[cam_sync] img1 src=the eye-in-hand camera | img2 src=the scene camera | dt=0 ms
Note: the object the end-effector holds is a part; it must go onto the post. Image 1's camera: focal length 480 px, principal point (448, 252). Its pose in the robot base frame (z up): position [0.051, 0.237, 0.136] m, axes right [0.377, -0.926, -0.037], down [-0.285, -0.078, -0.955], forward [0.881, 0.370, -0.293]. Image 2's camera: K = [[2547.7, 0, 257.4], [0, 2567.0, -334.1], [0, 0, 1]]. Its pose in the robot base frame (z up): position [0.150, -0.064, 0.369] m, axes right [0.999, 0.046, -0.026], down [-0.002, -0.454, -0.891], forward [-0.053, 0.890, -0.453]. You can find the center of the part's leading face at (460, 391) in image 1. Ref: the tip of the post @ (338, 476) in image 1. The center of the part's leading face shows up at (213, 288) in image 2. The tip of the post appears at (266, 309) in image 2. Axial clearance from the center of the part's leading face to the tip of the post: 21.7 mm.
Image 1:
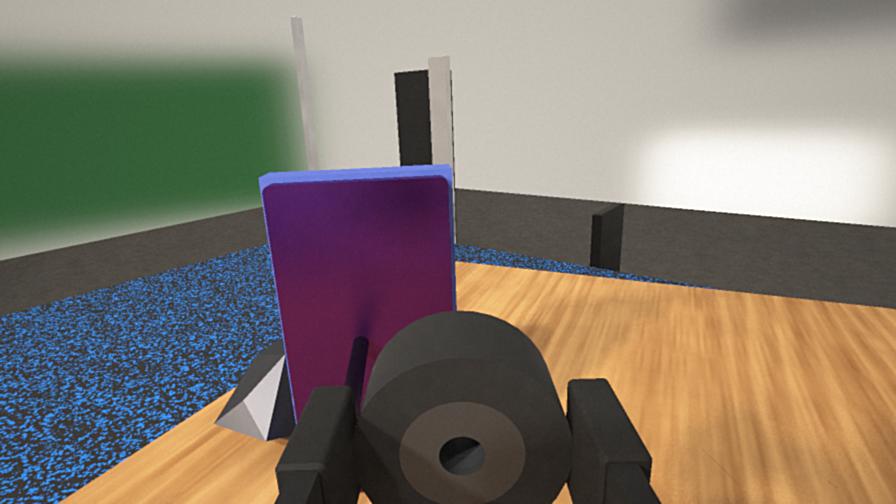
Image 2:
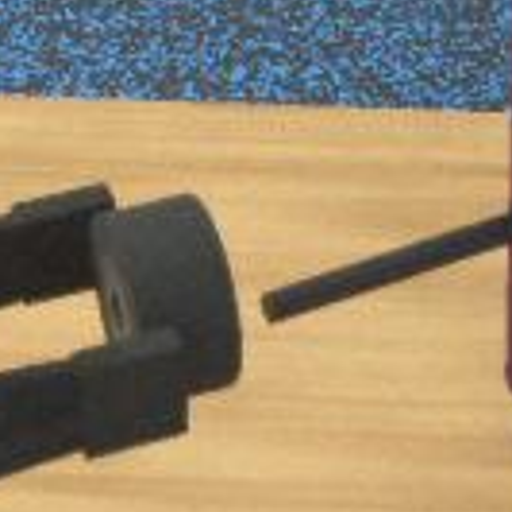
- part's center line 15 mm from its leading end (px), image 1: (462, 448)
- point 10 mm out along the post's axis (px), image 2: (216, 326)
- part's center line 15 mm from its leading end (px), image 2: (126, 309)
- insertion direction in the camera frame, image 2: [0.91, -0.21, 0.36]
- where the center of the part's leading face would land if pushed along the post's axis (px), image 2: (330, 249)
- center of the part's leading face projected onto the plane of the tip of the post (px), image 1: (448, 336)

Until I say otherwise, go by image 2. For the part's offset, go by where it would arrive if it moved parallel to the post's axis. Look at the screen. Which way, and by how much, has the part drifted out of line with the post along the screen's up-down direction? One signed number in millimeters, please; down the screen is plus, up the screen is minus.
-6.3 mm

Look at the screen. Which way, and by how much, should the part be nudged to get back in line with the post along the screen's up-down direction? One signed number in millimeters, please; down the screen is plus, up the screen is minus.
+6.3 mm

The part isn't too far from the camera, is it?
No, it isn't.

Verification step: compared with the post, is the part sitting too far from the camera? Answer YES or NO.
NO

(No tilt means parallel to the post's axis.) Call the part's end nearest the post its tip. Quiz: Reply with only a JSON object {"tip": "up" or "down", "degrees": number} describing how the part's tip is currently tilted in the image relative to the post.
{"tip": "down", "degrees": 4}

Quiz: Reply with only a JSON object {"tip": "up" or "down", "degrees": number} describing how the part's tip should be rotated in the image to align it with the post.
{"tip": "up", "degrees": 4}

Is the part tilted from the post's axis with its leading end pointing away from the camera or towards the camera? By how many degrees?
towards, 4°
